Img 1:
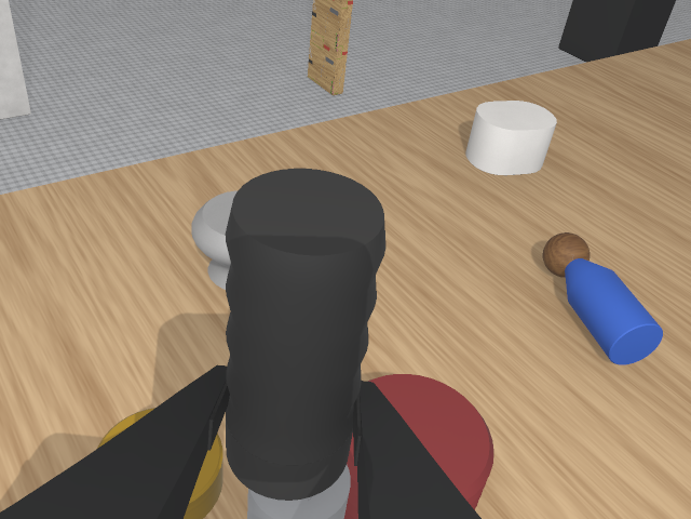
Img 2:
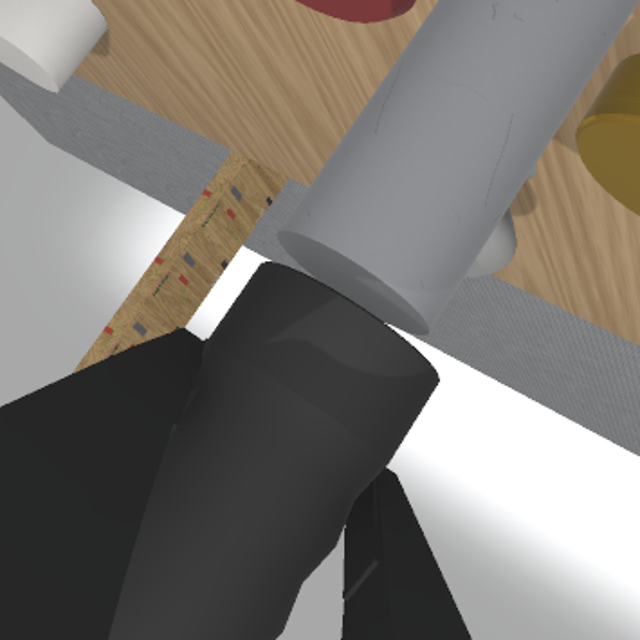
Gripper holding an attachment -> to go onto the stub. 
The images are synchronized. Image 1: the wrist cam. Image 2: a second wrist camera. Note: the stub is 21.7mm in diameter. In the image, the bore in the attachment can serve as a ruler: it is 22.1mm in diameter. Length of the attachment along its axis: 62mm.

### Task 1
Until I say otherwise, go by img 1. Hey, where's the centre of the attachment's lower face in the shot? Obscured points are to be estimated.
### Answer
(288, 446)
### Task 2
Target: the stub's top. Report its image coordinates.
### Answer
(300, 477)
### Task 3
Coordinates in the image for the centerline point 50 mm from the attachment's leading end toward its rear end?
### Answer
(303, 267)
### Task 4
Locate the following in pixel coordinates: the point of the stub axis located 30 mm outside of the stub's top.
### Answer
(310, 384)
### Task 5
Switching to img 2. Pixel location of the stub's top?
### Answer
(352, 284)
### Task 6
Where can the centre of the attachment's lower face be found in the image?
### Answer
(349, 322)
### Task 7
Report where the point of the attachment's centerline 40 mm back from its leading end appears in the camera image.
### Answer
(161, 608)
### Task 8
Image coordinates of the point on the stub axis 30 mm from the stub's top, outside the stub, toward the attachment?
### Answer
(208, 500)
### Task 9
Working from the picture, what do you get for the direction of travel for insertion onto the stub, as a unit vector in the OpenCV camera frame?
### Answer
[0.54, -0.80, 0.25]
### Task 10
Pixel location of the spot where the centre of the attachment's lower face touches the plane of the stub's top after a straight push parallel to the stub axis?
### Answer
(362, 302)
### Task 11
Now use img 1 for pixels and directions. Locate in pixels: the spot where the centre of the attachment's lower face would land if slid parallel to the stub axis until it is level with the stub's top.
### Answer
(287, 454)
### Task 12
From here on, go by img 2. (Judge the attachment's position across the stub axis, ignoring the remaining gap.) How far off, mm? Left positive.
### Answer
-2 mm
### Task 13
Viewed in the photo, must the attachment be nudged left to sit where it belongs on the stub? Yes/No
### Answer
Yes
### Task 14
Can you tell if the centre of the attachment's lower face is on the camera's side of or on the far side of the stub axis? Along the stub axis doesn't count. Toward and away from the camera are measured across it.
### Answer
Far side
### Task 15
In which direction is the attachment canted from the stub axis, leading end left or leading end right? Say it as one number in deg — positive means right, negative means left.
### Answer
0
